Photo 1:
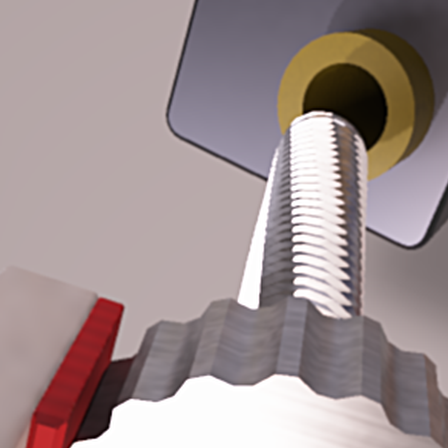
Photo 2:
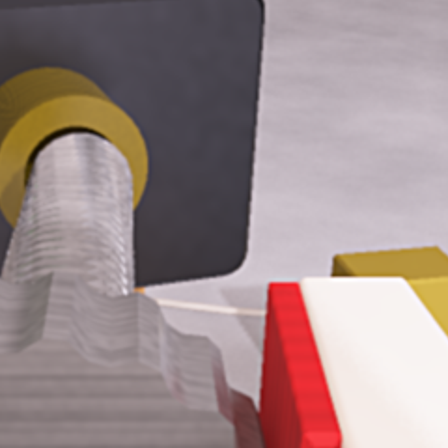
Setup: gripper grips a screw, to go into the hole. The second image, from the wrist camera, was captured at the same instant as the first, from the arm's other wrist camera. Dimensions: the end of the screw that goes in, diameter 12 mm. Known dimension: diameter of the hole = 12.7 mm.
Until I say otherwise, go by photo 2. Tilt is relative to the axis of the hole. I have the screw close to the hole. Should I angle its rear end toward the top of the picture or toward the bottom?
Bottom
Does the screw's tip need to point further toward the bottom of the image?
No
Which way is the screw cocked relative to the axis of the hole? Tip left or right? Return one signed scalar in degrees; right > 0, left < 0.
18
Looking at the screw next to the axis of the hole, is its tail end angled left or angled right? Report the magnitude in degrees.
18 degrees left
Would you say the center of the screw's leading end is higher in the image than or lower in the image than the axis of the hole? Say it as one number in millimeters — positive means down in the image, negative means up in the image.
-3.8
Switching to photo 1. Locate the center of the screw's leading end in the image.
(322, 156)
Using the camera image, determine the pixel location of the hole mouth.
(344, 111)
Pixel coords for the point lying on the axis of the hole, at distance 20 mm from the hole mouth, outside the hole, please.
(295, 130)
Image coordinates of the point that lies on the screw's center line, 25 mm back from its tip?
(311, 238)
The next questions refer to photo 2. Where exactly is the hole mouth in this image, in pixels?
(72, 174)
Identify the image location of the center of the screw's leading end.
(81, 181)
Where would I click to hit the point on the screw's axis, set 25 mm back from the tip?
(71, 258)
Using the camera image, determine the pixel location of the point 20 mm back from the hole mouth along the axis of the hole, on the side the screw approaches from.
(120, 235)
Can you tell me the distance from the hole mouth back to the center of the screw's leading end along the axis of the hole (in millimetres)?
12.0
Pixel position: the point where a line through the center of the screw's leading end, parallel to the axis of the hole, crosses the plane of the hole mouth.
(54, 148)
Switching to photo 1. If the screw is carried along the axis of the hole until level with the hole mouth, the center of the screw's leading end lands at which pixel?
(349, 143)
